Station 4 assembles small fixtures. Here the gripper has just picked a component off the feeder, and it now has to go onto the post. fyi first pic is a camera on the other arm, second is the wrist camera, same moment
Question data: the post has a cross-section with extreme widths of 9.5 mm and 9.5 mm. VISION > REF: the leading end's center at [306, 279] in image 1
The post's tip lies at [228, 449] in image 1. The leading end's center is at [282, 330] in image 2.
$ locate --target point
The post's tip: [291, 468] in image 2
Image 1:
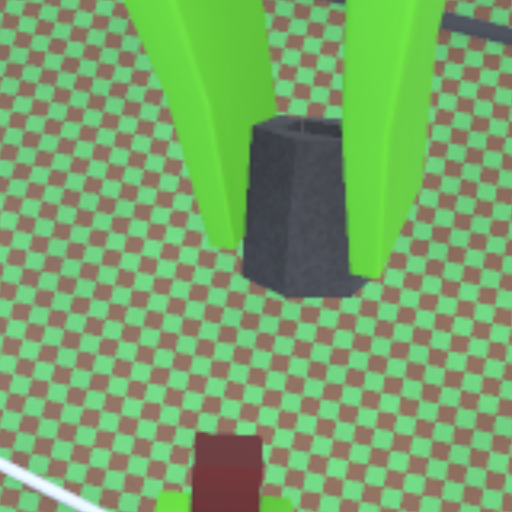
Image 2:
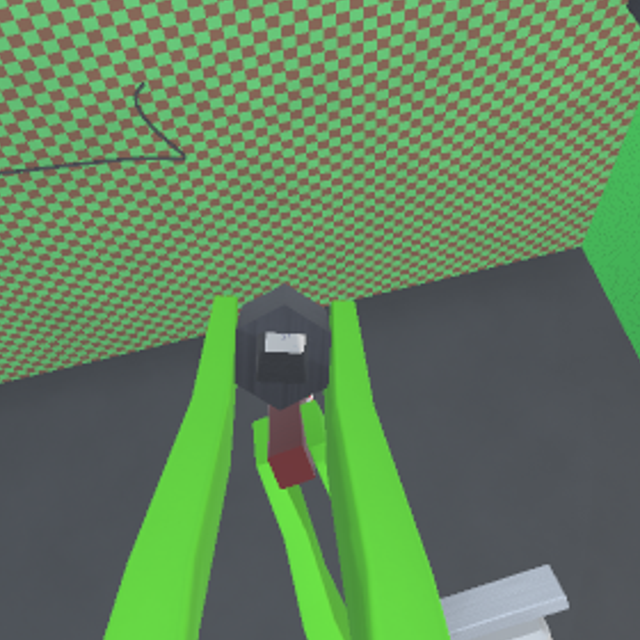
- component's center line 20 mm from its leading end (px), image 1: [319, 149]
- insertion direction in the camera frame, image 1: [-0.05, 0.84, 0.55]
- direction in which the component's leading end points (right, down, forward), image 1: [-0.06, 0.86, 0.51]
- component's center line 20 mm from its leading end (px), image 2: [282, 354]
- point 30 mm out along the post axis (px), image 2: [293, 530]
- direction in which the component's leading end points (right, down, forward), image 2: [0.02, -0.25, 0.97]
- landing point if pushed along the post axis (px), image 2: [282, 317]
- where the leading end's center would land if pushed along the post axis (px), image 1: [300, 347]

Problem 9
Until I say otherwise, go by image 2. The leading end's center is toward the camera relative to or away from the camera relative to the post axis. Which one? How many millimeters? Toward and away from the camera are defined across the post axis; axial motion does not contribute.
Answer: toward, 38.7 mm

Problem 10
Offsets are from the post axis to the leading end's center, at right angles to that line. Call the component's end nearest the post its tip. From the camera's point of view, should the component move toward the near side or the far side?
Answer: Toward the far side.

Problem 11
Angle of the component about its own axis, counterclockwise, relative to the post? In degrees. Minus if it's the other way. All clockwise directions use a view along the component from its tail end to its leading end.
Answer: -24

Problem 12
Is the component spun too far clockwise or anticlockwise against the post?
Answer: clockwise

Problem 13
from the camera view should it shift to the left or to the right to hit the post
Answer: to the right

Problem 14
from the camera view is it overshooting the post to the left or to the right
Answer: to the left

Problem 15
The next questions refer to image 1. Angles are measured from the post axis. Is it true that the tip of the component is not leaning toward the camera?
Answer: No

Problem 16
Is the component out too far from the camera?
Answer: Yes

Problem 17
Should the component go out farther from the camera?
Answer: No
